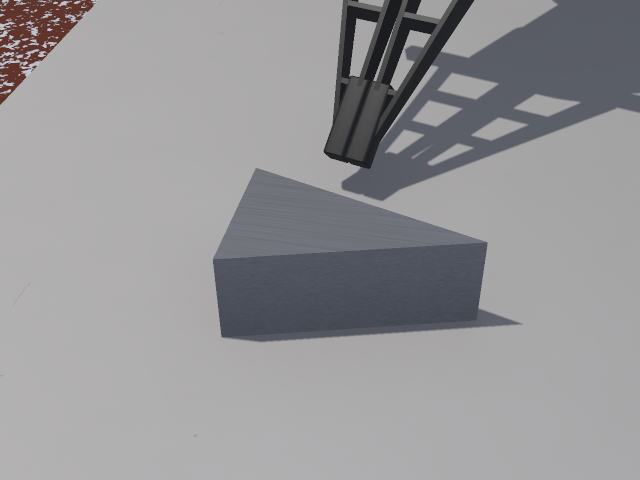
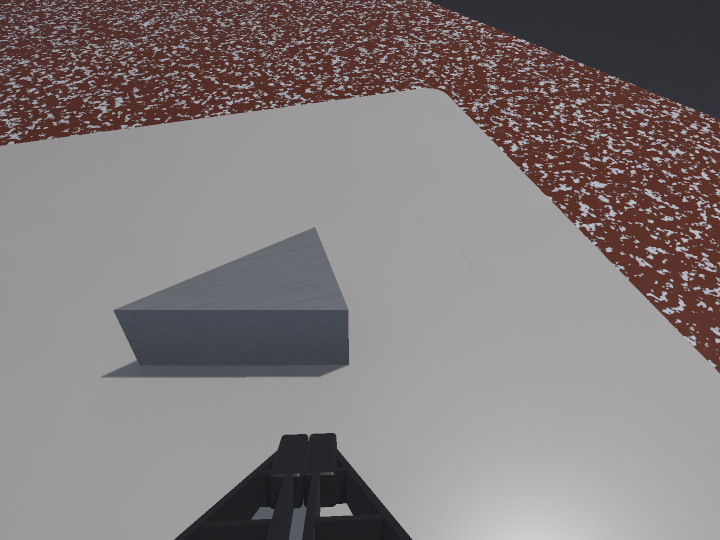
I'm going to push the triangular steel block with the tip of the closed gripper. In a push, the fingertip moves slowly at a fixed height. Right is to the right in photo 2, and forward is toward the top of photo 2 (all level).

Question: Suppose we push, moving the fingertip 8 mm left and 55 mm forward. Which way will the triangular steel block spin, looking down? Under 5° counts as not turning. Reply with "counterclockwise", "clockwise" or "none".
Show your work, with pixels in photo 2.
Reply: The push goes from (309, 447) to (297, 311).
In photo 2, it goes mostly up.
The center of mass is at (267, 308).
The push's line passes right of the center of mass.
Pushing up, right of the center of mass, turns it counterclockwise.
Answer: counterclockwise
